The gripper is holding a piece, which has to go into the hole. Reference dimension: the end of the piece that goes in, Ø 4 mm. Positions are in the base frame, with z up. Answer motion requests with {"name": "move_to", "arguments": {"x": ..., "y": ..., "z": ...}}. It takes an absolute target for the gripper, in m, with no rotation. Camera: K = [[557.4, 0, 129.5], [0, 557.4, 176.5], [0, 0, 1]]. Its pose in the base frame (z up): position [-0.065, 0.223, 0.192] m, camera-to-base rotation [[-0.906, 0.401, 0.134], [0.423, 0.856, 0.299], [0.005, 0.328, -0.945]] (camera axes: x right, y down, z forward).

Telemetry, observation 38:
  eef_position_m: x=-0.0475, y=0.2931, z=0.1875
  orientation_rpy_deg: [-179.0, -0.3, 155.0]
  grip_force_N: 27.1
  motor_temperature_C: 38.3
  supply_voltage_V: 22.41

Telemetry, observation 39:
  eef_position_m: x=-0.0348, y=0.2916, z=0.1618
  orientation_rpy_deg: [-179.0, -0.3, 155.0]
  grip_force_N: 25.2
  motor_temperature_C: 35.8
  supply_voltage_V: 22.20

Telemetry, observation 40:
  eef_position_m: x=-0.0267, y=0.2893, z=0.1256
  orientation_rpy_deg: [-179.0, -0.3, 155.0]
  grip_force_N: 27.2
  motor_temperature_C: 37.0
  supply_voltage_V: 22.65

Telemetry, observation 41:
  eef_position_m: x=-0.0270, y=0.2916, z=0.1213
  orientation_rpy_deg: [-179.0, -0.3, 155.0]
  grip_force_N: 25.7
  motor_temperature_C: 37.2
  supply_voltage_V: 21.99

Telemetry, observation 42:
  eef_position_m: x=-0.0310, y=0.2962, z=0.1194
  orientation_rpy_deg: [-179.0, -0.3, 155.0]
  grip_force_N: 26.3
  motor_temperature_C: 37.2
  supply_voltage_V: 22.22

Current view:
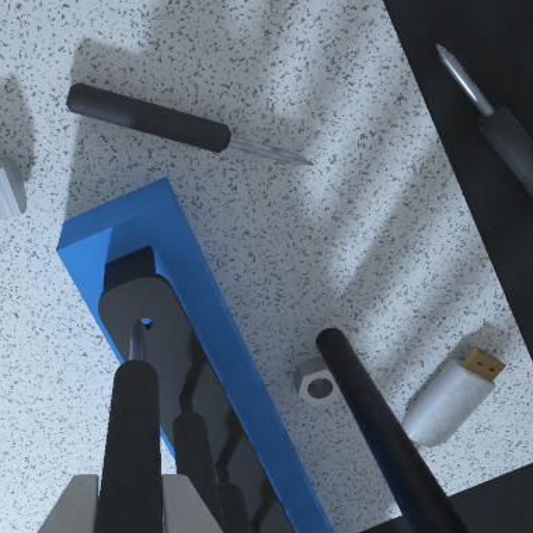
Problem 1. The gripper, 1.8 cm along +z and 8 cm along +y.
{"name": "move_to", "arguments": {"x": -0.0310, "y": 0.3762, "z": 0.1374}}
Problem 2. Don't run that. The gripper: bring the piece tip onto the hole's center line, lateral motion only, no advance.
{"name": "move_to", "arguments": {"x": -0.0306, "y": 0.3022, "z": 0.1194}}
